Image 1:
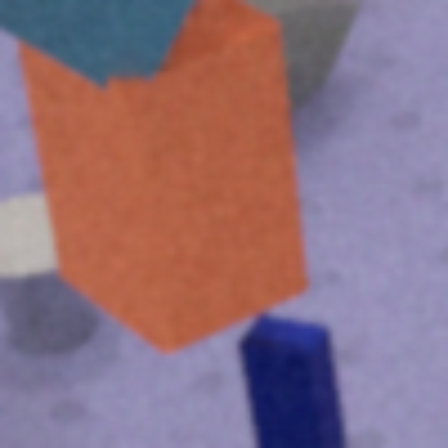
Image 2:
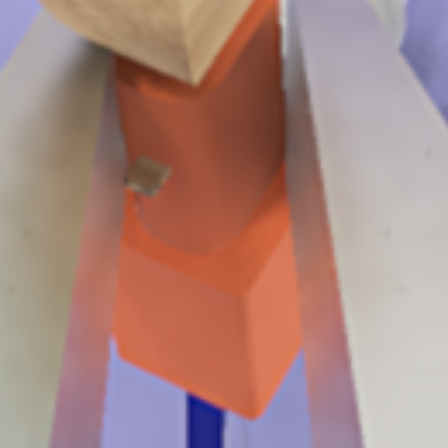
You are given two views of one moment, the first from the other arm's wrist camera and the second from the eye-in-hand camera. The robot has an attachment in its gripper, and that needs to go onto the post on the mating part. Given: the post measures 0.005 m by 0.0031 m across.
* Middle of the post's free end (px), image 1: (282, 329)
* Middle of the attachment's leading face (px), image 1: (183, 284)
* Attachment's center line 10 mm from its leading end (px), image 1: (163, 144)
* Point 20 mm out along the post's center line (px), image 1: (237, 58)
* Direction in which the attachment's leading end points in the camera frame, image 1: [0.02, 0.82, 0.57]
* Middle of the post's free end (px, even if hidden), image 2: (206, 269)
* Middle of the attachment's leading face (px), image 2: (230, 315)
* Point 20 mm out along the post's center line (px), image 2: (207, 118)
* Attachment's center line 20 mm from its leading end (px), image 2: (212, 163)
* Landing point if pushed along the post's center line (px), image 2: (230, 338)
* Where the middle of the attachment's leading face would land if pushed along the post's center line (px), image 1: (192, 330)
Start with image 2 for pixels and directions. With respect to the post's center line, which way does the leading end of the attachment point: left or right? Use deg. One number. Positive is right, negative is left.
+4
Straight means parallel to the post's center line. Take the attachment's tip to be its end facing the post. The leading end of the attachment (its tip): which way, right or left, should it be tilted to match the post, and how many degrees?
Left, 4°
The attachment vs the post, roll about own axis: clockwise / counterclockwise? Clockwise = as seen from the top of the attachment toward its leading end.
Clockwise
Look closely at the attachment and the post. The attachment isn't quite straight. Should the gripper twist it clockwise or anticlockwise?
anticlockwise
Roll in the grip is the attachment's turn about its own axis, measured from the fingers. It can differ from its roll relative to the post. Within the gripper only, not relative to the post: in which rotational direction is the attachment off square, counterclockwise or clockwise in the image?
Clockwise
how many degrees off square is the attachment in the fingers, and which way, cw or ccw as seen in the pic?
29° cw
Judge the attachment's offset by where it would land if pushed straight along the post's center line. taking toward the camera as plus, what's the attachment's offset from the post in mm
+5.5 mm
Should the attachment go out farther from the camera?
Yes
